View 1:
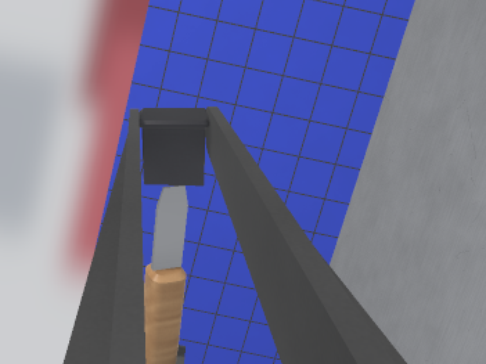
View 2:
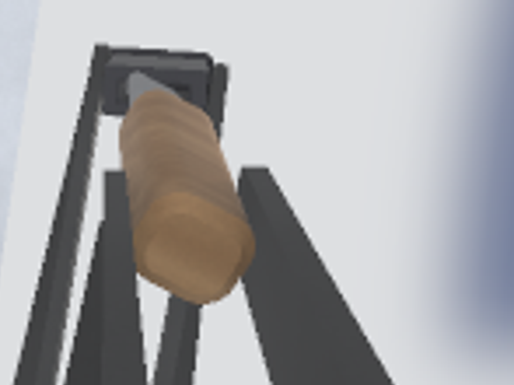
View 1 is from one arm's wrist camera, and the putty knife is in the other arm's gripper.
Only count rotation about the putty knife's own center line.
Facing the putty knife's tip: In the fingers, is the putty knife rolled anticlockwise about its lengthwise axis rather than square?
Yes
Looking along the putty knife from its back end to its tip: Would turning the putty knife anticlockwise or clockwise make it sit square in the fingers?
Anticlockwise
